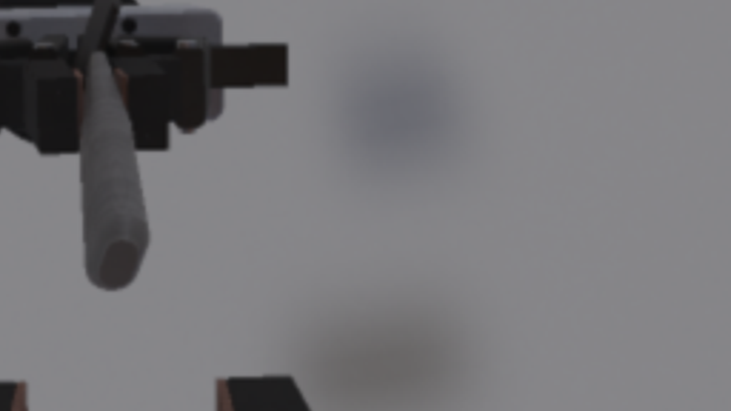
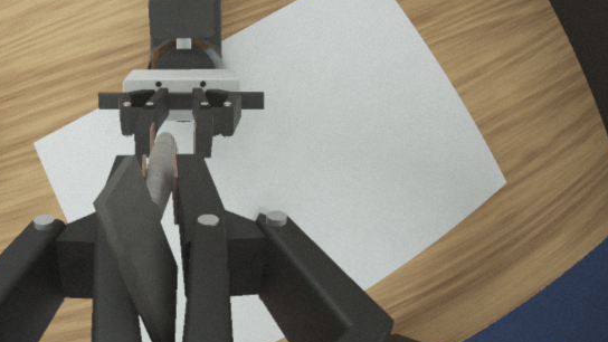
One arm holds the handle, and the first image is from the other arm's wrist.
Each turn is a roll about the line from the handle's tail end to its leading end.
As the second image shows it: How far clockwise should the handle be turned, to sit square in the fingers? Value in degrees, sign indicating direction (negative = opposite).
19
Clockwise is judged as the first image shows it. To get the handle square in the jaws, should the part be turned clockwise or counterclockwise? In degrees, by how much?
19° counterclockwise
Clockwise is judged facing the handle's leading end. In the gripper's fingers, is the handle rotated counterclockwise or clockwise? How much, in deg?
19° clockwise
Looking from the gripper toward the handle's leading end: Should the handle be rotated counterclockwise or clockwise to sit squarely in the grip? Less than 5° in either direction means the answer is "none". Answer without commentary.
clockwise
